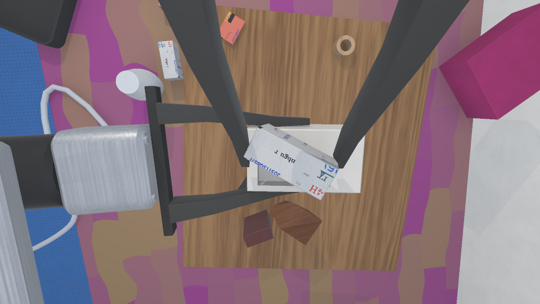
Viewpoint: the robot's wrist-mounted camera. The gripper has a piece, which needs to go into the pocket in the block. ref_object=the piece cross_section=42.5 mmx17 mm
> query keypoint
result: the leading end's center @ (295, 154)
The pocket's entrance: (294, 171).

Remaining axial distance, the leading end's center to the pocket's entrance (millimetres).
7.0 mm
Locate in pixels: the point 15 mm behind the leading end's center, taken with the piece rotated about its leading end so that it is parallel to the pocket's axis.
(297, 160)
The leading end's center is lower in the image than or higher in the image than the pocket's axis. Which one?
Higher
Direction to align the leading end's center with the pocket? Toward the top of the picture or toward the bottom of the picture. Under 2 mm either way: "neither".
Down
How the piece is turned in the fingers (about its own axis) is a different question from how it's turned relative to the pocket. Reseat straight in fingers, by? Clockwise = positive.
-26°
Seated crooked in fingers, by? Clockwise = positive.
+26°
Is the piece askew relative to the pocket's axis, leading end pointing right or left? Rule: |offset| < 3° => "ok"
Right
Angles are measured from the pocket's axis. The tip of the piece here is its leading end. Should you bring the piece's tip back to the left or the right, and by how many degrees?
The left, 11°
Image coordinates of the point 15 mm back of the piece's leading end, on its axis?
(291, 159)
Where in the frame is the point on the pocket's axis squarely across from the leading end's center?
(295, 174)
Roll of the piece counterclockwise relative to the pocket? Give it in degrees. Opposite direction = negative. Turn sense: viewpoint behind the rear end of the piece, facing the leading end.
-26
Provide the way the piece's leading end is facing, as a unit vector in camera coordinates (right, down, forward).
[0.22, -0.17, 0.96]
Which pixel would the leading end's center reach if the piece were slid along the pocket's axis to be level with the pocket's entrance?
(294, 152)
